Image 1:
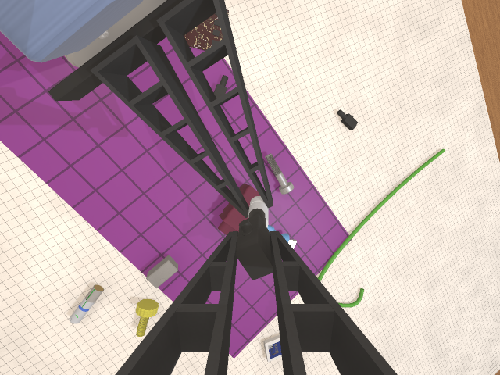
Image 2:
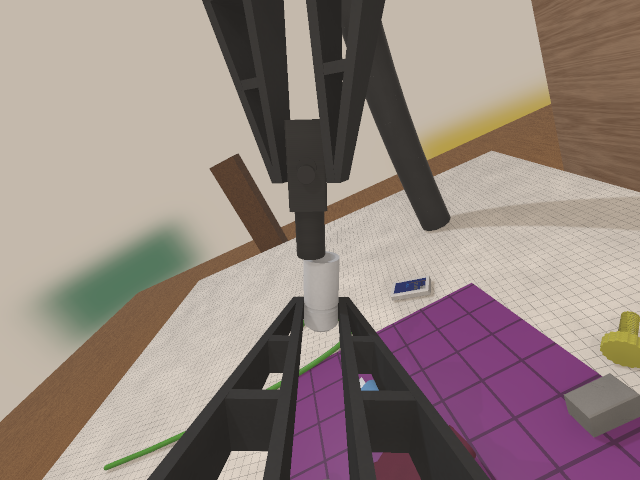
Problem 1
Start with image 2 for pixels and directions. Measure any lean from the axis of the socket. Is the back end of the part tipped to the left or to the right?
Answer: left
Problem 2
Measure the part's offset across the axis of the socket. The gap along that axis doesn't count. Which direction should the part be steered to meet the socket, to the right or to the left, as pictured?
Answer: It should be steered to the right.
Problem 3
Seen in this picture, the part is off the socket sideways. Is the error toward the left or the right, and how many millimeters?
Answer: Toward the left, 3.3 mm
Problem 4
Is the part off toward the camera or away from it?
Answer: toward
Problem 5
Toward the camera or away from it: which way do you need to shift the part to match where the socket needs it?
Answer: Away
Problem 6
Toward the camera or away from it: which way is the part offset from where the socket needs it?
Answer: Toward
